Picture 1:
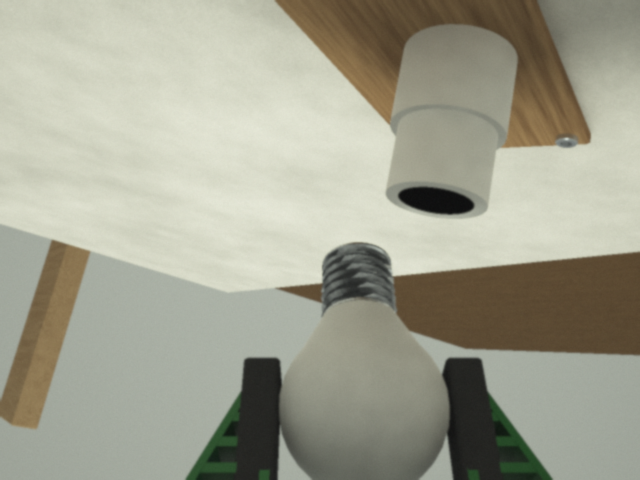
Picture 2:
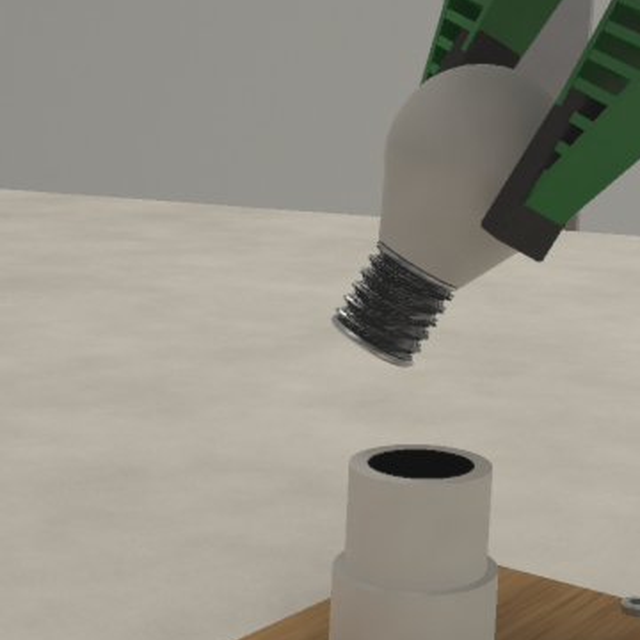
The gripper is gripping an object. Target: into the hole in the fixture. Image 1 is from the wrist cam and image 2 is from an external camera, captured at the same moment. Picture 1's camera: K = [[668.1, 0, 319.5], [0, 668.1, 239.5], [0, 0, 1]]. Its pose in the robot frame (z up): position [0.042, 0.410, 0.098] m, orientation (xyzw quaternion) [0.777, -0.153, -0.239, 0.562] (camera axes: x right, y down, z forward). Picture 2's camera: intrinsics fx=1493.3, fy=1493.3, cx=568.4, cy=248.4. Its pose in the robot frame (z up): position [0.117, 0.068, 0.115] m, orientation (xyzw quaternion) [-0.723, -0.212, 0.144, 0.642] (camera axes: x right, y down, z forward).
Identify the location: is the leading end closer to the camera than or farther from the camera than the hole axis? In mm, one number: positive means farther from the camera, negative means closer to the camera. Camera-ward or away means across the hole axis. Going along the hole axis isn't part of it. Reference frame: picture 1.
+3.0
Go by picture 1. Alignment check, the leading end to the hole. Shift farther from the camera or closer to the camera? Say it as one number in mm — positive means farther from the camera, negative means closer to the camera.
-3.0
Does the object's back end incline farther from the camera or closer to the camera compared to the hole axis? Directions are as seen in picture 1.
closer
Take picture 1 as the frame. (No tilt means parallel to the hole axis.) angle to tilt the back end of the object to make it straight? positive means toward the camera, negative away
-26°
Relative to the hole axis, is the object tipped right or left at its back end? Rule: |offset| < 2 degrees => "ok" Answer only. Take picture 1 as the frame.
right
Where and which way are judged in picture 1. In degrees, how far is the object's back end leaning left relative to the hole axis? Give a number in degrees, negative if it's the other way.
-12
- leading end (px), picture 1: x=356, y=263
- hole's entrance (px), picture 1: x=435, y=201
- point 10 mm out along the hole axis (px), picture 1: x=429, y=241
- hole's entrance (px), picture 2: x=421, y=463
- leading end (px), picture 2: x=369, y=344
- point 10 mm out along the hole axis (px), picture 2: x=424, y=406
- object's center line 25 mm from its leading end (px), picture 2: x=444, y=223
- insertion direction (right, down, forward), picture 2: [-0.06, 0.99, 0.13]
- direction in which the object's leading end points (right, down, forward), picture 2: [-0.53, 0.85, 0.05]
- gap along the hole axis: 17.6 mm
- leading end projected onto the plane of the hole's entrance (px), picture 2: x=365, y=441
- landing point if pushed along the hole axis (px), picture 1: x=369, y=194
